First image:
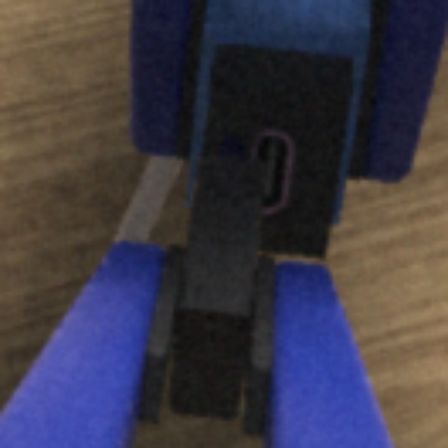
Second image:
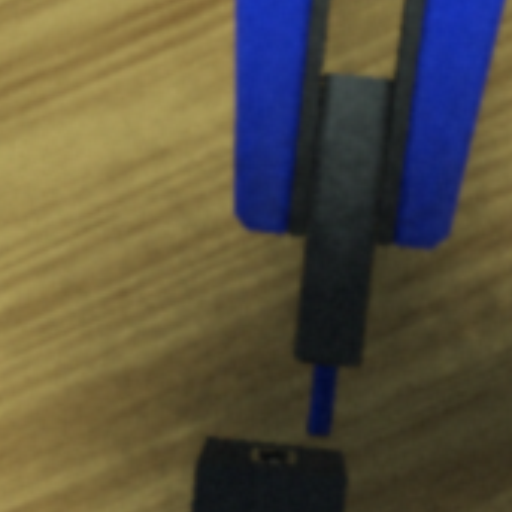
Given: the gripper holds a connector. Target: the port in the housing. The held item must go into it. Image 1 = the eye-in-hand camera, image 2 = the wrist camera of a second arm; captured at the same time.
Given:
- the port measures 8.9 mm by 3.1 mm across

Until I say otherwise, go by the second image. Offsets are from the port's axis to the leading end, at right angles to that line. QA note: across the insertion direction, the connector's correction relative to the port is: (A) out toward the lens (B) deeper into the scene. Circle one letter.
B
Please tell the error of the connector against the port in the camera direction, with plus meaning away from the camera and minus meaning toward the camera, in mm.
-1.9 mm
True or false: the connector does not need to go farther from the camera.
False
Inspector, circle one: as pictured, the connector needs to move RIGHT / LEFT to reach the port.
Left
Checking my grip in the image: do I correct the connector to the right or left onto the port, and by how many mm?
Left, 4.1 mm
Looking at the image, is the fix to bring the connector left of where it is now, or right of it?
The fix is to bring it left.
